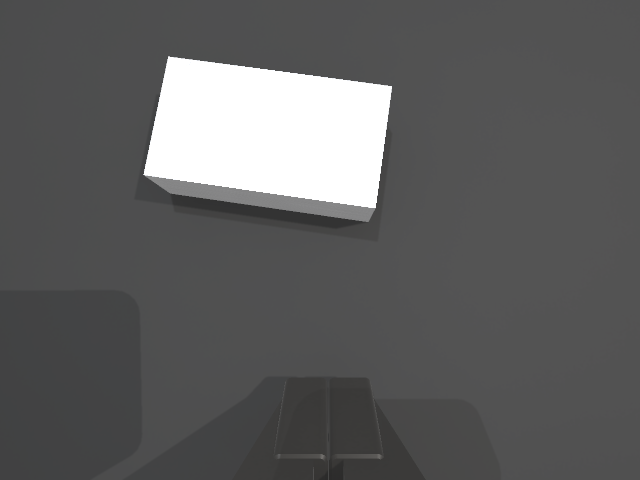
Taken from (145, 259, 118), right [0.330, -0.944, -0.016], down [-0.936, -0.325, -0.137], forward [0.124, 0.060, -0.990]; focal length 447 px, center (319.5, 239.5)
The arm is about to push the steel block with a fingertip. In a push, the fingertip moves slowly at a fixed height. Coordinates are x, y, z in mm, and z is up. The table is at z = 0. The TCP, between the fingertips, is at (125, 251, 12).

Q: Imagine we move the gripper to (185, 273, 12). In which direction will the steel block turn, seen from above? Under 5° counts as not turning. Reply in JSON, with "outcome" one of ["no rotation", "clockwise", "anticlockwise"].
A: {"outcome": "anticlockwise"}

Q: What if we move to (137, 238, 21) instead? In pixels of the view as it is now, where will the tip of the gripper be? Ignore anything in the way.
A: (409, 369)

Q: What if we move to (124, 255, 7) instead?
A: (314, 393)
